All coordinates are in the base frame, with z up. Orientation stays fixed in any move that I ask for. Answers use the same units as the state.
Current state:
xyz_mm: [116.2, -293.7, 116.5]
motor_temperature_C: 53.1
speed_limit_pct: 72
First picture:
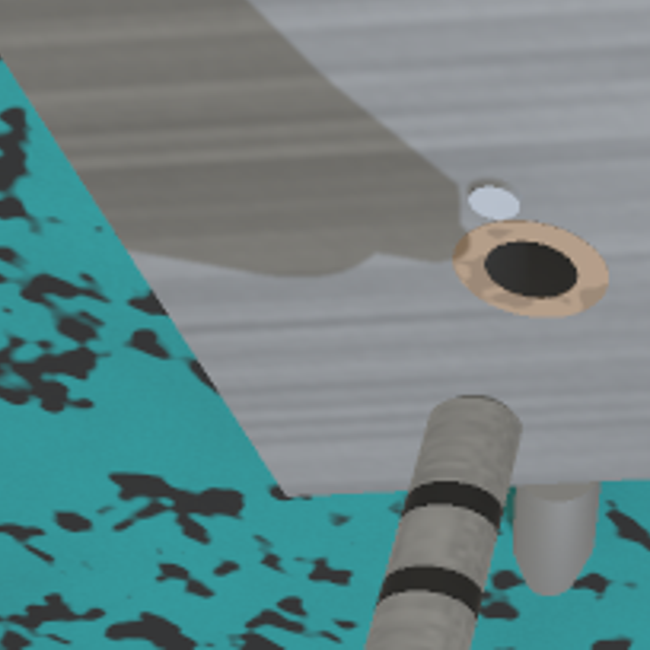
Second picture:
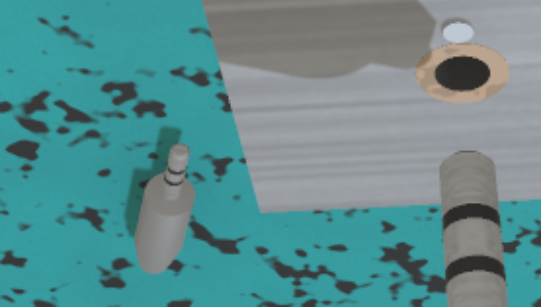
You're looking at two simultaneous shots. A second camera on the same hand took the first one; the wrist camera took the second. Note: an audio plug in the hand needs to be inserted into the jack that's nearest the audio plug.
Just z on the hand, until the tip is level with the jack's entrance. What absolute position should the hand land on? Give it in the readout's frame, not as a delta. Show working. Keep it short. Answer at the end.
Now at [116.2, -293.7, 116.5]
Move by [0.0, 0.0, -7.8]
x: 116.2 + 0.0 = 116.2
y: -293.7 + 0.0 = -293.7
z: 116.5 - 7.8 = 108.7
Answer: [116.2, -293.7, 108.7]
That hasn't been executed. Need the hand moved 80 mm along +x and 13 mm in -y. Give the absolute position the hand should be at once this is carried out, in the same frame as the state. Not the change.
[196.2, -306.7, 116.5]
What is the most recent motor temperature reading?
53.1 C
